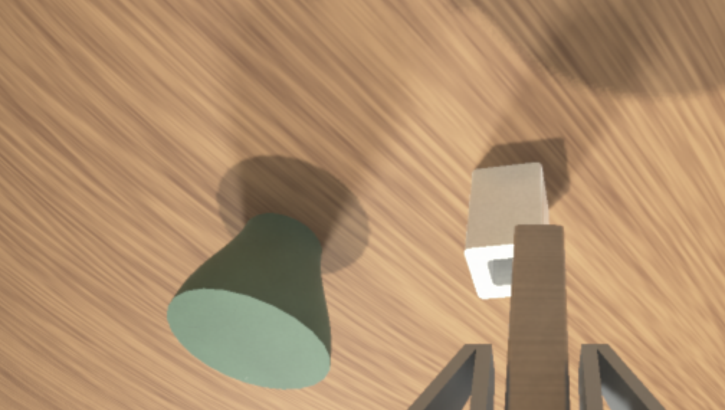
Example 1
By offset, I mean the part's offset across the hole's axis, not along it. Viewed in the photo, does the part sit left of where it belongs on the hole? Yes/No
No

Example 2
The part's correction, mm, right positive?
-4.8 mm

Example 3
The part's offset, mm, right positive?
4.8 mm

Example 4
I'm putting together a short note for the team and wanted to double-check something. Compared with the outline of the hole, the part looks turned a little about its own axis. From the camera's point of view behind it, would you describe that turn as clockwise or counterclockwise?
Clockwise

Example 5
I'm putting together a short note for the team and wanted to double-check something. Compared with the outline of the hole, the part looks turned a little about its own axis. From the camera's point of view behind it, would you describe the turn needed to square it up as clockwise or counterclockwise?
Counterclockwise

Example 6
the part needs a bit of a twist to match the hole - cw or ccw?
ccw

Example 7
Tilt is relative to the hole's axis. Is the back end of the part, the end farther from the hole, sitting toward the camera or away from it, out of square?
Toward the camera

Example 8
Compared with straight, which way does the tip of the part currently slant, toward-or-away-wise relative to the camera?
Away from the camera

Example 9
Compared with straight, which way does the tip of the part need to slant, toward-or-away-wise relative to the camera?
Toward the camera

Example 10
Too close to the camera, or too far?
Too close.

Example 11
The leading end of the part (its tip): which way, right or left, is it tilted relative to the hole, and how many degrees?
Right, 2°

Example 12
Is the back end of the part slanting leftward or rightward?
It slants leftward.

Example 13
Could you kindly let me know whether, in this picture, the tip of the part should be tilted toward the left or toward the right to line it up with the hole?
The tip should be tilted toward the left.
